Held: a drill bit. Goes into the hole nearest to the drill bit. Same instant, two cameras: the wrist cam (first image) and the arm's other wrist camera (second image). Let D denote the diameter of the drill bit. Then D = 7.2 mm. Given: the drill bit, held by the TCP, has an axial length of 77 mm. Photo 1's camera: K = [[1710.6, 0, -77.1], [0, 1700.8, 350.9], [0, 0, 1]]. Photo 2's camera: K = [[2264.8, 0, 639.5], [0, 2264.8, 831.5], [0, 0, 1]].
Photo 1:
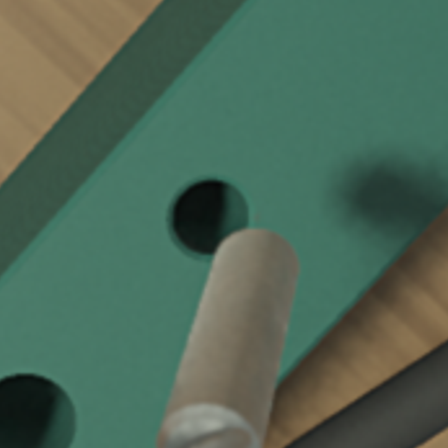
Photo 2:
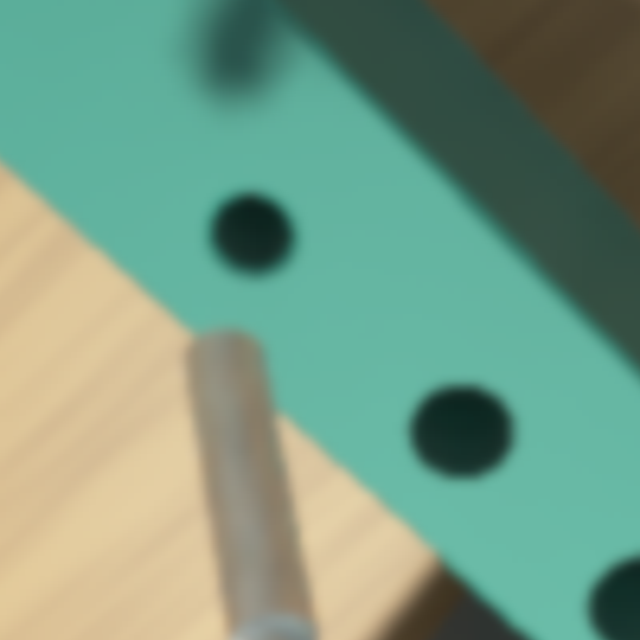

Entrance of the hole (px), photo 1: [211, 218]
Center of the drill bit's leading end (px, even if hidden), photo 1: [257, 264]
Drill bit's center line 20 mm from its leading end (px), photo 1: [231, 363]
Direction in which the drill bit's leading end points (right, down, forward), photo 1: [0.27, -0.43, 0.86]
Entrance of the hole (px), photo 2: [251, 235]
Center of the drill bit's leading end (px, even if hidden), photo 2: [223, 355]
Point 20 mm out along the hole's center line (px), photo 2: [239, 322]
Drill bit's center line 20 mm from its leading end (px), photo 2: [252, 518]
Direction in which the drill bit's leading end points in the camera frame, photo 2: [-0.22, -0.79, 0.57]
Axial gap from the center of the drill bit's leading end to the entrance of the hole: 0.0268 m
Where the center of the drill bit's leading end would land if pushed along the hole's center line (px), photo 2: [241, 234]
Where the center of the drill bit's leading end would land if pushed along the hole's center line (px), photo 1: [210, 209]
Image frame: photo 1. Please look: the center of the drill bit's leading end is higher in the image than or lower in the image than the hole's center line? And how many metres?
0.0010 m higher
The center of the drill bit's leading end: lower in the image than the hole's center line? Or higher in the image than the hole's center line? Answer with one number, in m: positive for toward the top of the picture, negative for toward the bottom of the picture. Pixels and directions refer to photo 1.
0.0010
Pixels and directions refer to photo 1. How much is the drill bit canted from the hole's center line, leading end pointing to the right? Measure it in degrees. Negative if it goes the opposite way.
15
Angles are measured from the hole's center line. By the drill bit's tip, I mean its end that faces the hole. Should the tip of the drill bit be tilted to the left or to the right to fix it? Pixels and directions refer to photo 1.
The tip should be tilted to the left.
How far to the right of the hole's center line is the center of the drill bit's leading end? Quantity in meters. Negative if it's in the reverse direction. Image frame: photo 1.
-0.0001
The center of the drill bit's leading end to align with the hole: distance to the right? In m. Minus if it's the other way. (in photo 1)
0.0001
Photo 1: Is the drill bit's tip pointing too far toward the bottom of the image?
No
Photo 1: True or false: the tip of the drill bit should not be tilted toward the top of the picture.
True
